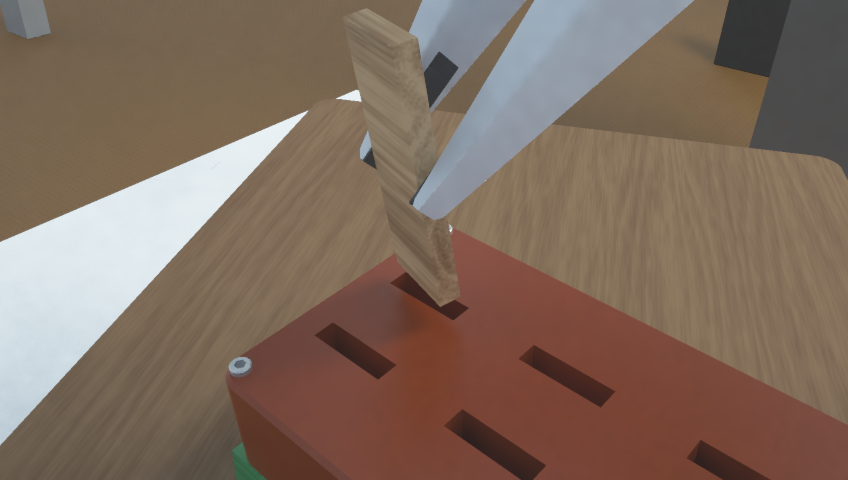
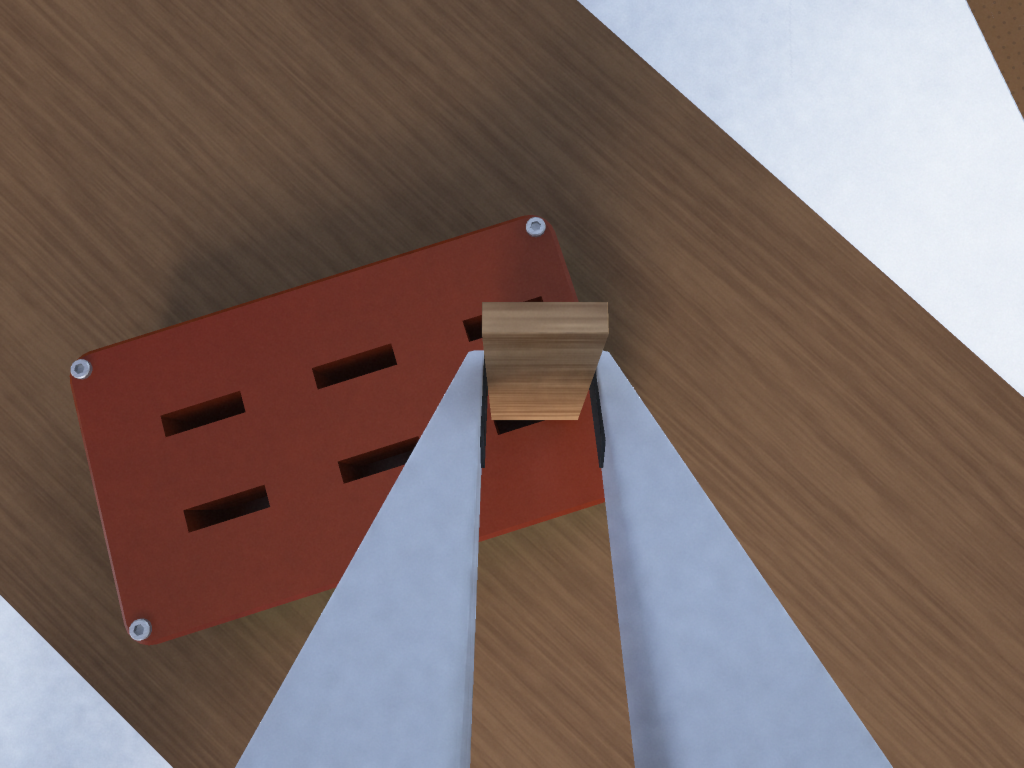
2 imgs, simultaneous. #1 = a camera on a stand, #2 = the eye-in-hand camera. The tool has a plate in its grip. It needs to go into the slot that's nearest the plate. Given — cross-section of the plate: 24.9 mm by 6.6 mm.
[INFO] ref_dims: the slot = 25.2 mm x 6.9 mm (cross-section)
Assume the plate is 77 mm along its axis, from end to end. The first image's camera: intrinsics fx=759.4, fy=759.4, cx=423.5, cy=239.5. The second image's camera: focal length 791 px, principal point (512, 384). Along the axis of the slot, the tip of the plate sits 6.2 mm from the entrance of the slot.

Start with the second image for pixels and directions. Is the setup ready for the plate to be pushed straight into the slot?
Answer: Not yet. Swing the plate's back end 2° left and 7° toward the bottom of the picture, pivoting on its tip. Turn it 17° counterclockwise, as seen from its back end. Then push it straight in.
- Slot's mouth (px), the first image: (428, 295)
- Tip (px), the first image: (428, 279)
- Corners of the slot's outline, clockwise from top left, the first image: (389, 283), (405, 271), (469, 308), (453, 320)
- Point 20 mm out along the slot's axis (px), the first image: (426, 240)
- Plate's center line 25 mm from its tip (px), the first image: (414, 209)
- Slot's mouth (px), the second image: (534, 411)
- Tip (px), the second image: (534, 408)
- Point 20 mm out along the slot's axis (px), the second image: (534, 402)
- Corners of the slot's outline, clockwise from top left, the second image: (491, 413), (571, 387), (578, 409), (497, 435)
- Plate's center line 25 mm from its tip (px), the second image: (537, 386)
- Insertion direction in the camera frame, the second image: [0.04, 0.15, 0.99]
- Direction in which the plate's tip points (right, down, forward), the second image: [0.00, 0.27, 0.96]
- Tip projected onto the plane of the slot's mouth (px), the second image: (534, 411)
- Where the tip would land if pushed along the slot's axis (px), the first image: (428, 295)
